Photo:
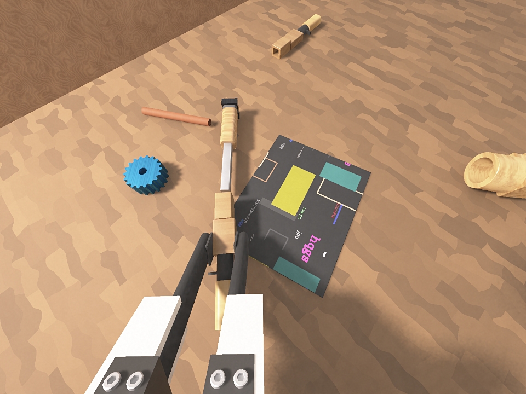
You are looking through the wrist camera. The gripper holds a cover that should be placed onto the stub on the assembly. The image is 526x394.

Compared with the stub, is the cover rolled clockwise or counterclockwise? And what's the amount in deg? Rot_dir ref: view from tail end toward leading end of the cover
Can't tell exactly from this view: somewhere between 6.0° clockwise and 23.0° counterclockwise. A closer look or another angle would help.

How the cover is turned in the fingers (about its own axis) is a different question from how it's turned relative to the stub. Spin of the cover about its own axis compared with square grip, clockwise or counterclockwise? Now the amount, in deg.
Hard to tell from this view: somewhere between 18.0° clockwise and 11.0° counterclockwise. A closer look or another angle would help.

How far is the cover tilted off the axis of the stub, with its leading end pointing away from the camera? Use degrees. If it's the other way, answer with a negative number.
+1.2
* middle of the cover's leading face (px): x=224, y=195
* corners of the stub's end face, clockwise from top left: x=220, y=189, x=229, y=189, x=230, y=193, x=221, y=193
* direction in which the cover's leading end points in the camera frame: [-0.09, -0.91, 0.41]
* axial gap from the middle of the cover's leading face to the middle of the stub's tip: 0.0055 m
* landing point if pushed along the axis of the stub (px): x=224, y=190
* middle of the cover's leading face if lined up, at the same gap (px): x=225, y=197
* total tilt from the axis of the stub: 3.8°
